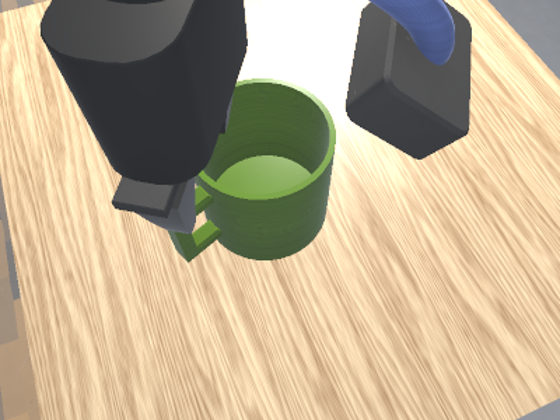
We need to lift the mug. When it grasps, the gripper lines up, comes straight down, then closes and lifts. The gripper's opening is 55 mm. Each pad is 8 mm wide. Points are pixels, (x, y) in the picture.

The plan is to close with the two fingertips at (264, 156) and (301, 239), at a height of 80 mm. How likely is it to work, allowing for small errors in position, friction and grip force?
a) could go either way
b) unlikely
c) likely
a
